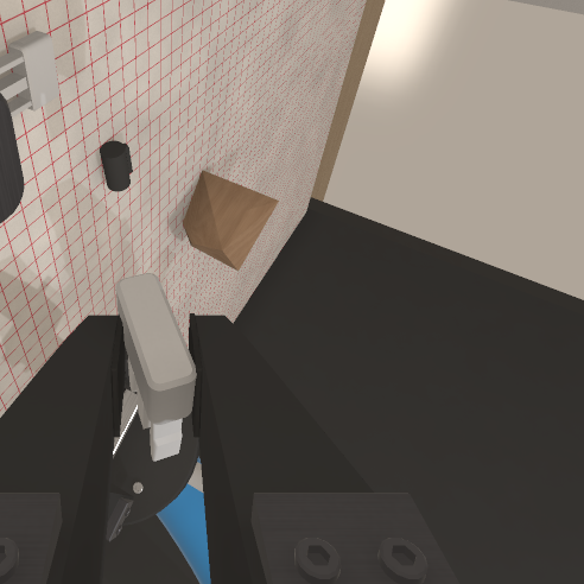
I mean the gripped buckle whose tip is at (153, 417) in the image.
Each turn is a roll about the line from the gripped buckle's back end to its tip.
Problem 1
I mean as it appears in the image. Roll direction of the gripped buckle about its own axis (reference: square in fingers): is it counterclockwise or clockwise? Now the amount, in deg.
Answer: 17.8° counterclockwise
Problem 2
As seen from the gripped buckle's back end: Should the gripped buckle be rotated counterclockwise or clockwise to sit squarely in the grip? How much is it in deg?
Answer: 17.8° clockwise
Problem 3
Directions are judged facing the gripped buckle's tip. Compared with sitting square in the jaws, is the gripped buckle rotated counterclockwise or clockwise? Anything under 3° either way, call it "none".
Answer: Clockwise
